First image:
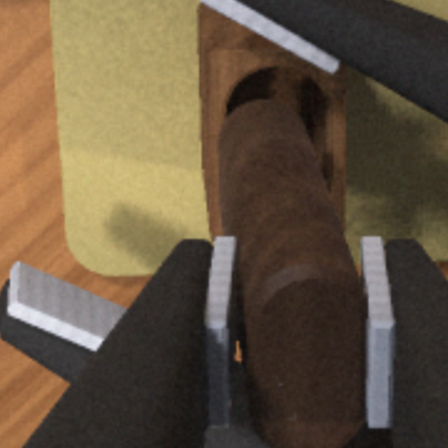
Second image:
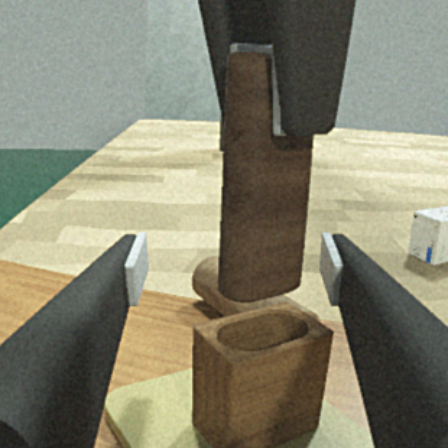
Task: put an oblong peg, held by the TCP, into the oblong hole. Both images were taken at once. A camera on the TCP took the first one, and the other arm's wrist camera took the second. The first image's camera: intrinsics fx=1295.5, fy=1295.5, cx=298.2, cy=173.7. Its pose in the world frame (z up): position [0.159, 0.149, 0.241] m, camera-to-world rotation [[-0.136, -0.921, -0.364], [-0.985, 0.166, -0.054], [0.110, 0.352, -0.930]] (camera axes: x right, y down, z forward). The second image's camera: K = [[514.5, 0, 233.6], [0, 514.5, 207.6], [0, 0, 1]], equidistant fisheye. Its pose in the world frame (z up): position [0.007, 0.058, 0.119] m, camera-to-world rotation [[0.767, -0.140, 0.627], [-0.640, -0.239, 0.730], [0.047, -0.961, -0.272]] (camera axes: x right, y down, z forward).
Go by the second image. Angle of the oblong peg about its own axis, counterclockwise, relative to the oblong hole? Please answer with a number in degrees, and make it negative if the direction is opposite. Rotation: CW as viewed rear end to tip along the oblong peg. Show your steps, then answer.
Across its tip, its midline runs from (225, 297) to (291, 282)
Matched to the oblong hole, that would run from (225, 297) to (291, 282)
So it's rolled about 0°
=> 0
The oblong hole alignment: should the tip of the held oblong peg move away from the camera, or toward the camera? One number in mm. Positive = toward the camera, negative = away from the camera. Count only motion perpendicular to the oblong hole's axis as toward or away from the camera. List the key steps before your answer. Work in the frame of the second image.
The second image: tip at (259, 289), oblong hole at (264, 328)
The first image: tip at (262, 172), oblong hole at (277, 148)
Let g be the gap along the axis, d the offset away from the second image's camera, and s the offset to the right in the second image
s ≈ -1.9 mm
In the second image it looks 10.0 mm out along the axis: 0.87 g + 0.48 d = 10.0
In the first image it looks 2.7 mm out along the axis: 0.35 g - 0.73 d - 0.58 s = 2.7
Solving: g = 10.0 mm, d = 2.6 mm
=> 2.6
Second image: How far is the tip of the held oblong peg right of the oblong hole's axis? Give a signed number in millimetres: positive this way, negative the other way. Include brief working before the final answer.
Tip at (259, 289), oblong hole at (264, 328)
Gap along the axis ≈ 10.0 mm
Pushed straight in, it lands at (257, 323)
Its miss has a component of 7.2 px left
Scale that way ≈ 3.82 px/mm
Offset = 7.2 / 3.82 = 1.9 mm
=> -1.9
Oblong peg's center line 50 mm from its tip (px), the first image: (300, 330)
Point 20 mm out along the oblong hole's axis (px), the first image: (291, 196)
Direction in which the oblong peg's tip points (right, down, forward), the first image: [-0.11, -0.35, 0.93]
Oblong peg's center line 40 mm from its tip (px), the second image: (270, 133)
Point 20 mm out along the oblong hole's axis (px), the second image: (269, 257)
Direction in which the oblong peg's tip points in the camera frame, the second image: [-0.05, 0.96, 0.27]
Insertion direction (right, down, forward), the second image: [-0.05, 0.96, 0.27]
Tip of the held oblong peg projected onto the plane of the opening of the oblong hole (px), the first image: (257, 149)
